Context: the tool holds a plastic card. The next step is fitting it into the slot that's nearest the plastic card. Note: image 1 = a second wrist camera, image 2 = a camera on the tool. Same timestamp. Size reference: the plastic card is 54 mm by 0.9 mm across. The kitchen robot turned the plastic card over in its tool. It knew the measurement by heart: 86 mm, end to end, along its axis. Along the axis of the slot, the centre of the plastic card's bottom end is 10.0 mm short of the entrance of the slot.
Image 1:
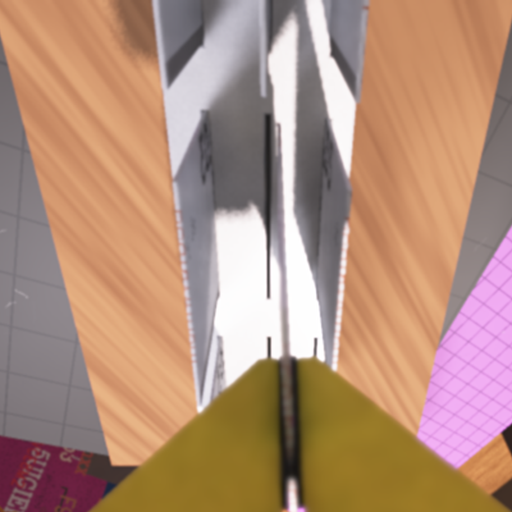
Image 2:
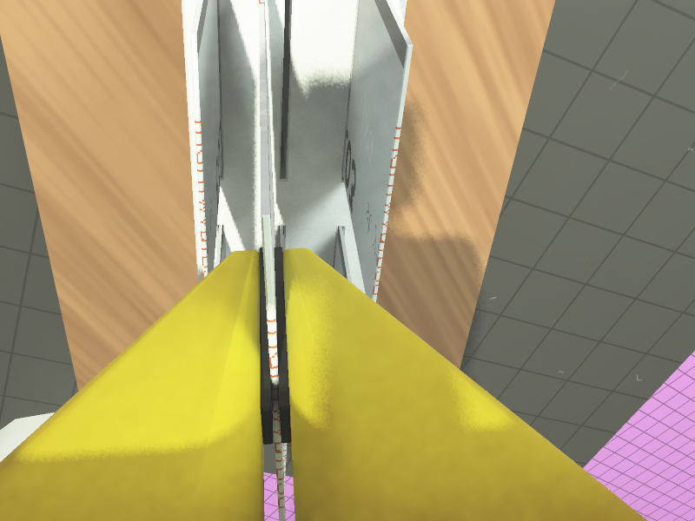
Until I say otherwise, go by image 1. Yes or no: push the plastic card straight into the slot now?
No. Turn the plastic card 3.4 deg clockwise, as seen from its rear end. Shift the plastic card 4.4 mm left and 1.2 mm away from the camera. Then guide it straight in.

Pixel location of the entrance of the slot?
(268, 216)

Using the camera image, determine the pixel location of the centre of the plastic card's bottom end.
(284, 227)

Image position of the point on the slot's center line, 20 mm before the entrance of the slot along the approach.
(267, 247)

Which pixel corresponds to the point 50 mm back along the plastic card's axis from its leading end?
(287, 329)

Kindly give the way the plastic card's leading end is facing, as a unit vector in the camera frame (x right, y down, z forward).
[-0.10, -0.61, 0.79]

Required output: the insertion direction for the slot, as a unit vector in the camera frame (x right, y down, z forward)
[-0.10, -0.61, 0.79]

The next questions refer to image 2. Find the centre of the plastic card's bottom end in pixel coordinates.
(267, 99)

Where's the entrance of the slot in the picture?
(286, 76)

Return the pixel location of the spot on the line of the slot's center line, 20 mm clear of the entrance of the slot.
(289, 114)

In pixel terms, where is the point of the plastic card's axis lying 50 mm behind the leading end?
(270, 231)

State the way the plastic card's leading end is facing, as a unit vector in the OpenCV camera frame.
[-0.10, -0.61, 0.79]

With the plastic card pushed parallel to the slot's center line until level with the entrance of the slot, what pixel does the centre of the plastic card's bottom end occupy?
(266, 80)

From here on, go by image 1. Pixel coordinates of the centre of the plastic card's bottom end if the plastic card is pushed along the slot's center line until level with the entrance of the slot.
(283, 213)

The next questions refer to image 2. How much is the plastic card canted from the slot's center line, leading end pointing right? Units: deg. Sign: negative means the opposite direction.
0.0

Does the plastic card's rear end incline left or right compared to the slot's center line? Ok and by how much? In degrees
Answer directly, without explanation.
0.0 deg
